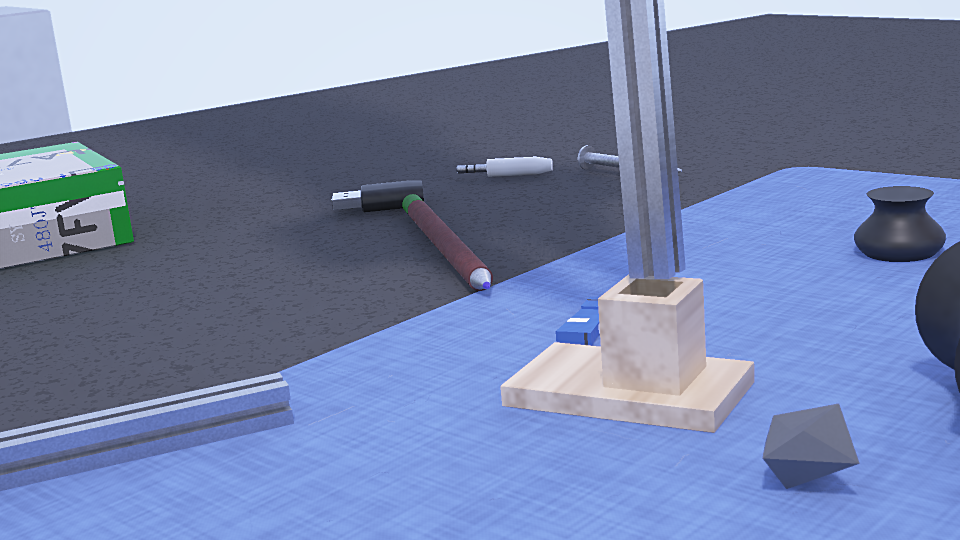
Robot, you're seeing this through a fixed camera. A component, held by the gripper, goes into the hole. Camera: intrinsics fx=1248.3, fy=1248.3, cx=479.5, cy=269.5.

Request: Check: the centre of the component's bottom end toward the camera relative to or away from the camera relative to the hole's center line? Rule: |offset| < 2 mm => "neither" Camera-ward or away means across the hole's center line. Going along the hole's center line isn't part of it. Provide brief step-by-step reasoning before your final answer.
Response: Leading end at (657,273), hole at (651,287)
Gap along the axis ≈ 1.8 mm
Pushed straight in, it lands at (658,281)
Its miss has a component of 6.2 px away from the camera
Scale that way ≈ 1.3 px/mm
Offset = 6.2 / 1.3 = 4.8 mm
So: away
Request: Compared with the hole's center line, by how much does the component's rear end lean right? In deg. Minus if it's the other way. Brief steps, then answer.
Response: Leading end at (657,273)
50 mm back along its center line: (639,59)
If it were straight, that would be at (647,60)
The difference has a component of 7.9 px left
At about 4.49 px/mm, that's 7.9 / 4.49 = 1.8 mm
Its rear end leans asin(1.8 / 50) = 2° that way, so its leading end points right
So: -2
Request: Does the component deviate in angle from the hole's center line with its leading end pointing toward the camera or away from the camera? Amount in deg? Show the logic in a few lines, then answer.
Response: If it were straight, the component would be seen about 73° from end-on
It's seen about 78° from end-on
Its rear end leans 78 - 73 = 5° away from the camera, so its leading end points toward the camera
So: toward, 5°
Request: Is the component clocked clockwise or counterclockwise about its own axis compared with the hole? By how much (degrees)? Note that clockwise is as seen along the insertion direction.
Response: clockwise, 3°
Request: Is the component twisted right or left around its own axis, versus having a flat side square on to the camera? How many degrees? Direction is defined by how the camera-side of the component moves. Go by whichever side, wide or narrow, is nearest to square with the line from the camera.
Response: left, 24°
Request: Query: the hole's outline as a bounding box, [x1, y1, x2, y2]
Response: [617, 278, 683, 297]
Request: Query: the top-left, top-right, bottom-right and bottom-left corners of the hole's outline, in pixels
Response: (617,293), (636,278), (683,281), (666,297)
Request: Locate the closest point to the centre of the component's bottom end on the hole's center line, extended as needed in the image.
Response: (650,280)
